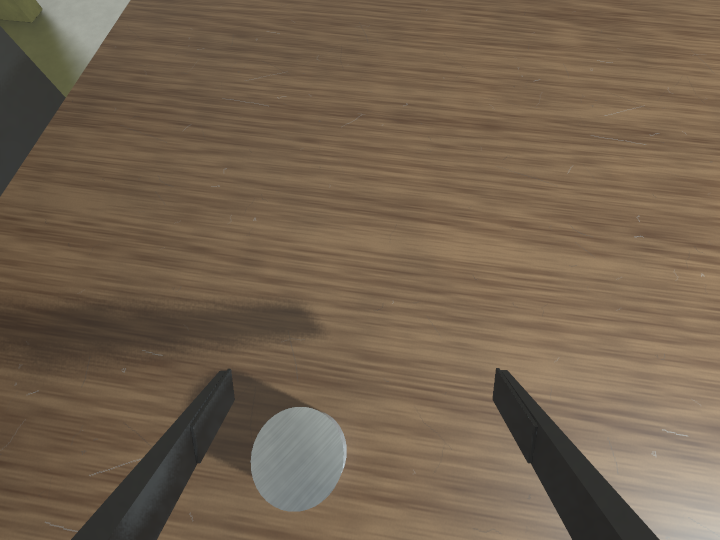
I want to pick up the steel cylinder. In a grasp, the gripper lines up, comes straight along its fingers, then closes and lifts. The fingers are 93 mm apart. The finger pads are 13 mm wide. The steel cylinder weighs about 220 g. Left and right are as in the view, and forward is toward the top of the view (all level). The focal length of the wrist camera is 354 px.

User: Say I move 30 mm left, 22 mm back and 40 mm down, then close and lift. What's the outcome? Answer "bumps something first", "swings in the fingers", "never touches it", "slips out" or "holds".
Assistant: holds

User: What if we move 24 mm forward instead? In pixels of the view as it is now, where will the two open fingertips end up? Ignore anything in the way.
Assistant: (242, 318) and (484, 318)
